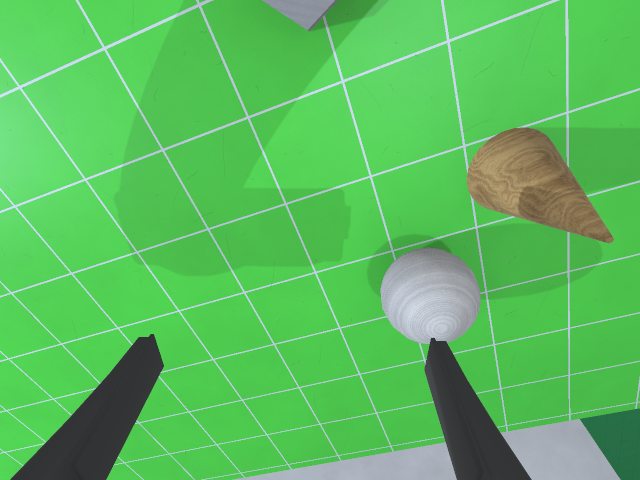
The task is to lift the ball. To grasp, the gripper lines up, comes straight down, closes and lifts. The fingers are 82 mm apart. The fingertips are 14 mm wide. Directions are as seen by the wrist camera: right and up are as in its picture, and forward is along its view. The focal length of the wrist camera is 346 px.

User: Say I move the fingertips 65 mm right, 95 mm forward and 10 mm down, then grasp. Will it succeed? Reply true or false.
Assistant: true

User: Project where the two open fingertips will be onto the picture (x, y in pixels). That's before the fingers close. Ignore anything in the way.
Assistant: (346, 315) and (487, 317)

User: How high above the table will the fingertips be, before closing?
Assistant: 30 mm

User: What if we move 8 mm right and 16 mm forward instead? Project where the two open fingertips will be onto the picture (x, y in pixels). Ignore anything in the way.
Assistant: (202, 335) and (435, 338)

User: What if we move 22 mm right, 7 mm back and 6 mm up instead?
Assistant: (223, 338) and (511, 342)

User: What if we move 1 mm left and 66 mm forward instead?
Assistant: (218, 307) and (383, 309)

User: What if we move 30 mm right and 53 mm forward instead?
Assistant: (278, 313) and (458, 315)
